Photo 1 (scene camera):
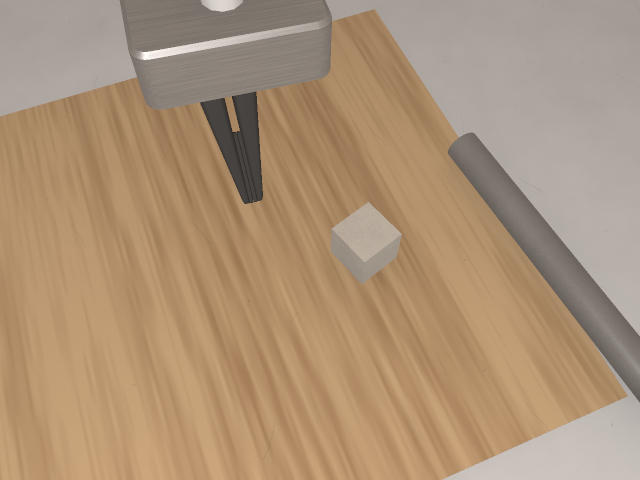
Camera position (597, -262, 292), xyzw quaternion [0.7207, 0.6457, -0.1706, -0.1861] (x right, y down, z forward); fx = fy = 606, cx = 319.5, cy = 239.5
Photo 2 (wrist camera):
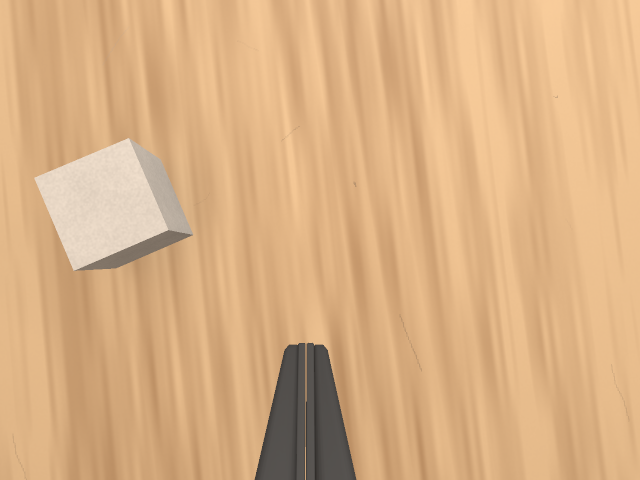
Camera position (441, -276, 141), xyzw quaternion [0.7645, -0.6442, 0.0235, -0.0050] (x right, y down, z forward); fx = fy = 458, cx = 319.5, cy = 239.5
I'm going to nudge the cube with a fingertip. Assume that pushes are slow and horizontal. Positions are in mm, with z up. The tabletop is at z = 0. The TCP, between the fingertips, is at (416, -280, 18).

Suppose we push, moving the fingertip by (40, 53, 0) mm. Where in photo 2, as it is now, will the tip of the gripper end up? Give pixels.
(136, 170)

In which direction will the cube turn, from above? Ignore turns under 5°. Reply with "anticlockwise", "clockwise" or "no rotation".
anticlockwise

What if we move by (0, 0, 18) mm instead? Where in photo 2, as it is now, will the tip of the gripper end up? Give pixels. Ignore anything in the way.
(305, 369)

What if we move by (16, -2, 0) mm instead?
(323, 293)
